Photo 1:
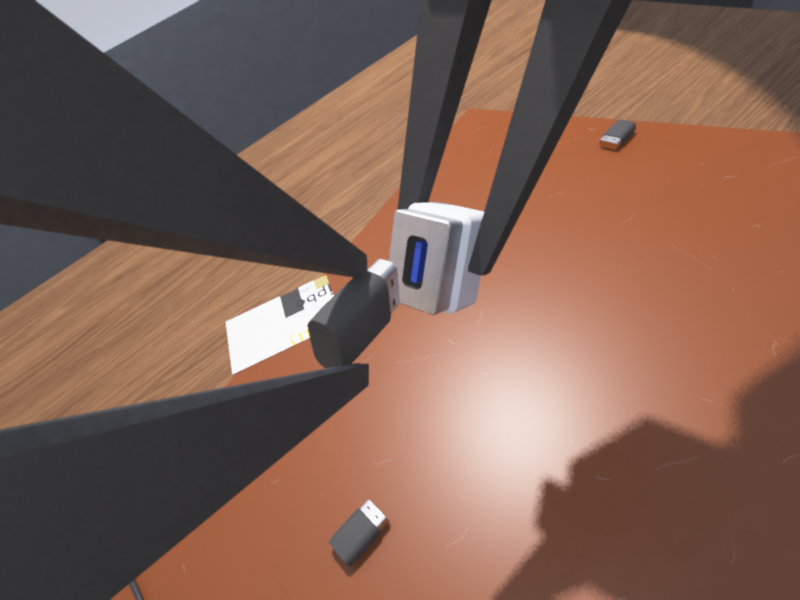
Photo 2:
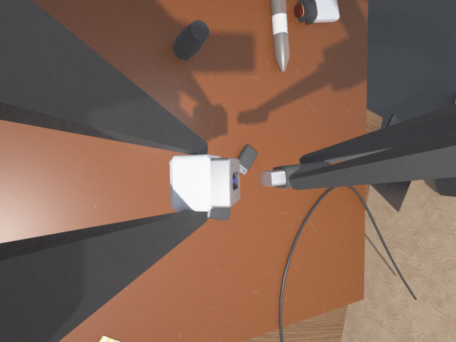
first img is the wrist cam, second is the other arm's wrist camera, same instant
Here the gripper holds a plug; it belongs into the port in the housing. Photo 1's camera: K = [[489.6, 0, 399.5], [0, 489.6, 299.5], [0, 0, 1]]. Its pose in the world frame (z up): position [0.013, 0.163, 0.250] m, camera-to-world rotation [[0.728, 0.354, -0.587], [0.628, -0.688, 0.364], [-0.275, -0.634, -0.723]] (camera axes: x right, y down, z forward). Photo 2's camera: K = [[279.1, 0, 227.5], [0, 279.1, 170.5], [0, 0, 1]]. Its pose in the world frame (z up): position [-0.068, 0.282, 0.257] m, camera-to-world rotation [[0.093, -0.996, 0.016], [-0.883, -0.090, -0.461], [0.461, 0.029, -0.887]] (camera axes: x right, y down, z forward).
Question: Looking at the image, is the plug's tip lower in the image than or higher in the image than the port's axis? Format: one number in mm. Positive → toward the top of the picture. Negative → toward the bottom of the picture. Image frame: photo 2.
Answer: 1
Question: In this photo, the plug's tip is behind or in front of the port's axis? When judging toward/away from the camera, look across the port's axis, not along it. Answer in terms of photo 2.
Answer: behind
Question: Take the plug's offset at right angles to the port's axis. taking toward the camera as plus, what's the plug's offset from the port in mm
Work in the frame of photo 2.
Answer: -4 mm
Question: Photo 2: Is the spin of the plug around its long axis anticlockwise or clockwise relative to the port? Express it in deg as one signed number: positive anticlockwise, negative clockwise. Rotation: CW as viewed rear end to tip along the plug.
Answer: -3
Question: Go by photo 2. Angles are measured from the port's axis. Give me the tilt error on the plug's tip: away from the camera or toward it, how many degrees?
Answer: Toward the camera, 23°
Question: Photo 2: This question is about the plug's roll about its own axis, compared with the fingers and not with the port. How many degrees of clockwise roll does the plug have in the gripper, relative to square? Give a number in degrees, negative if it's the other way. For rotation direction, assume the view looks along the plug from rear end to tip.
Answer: 24
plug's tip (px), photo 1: (388, 282)
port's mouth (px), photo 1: (414, 262)
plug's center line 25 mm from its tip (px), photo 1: (332, 340)
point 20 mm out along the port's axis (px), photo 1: (370, 272)
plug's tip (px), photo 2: (264, 179)
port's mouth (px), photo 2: (235, 180)
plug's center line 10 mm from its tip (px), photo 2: (286, 176)
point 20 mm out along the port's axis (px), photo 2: (283, 180)
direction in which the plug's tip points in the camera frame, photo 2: [-0.97, 0.10, -0.23]
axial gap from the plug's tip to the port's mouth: 12 mm
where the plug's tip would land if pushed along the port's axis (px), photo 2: (236, 179)
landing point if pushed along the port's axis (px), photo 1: (414, 276)
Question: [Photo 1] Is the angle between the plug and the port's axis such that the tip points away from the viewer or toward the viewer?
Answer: toward
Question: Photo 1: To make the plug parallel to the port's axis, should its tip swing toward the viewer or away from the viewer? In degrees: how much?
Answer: away, 7°
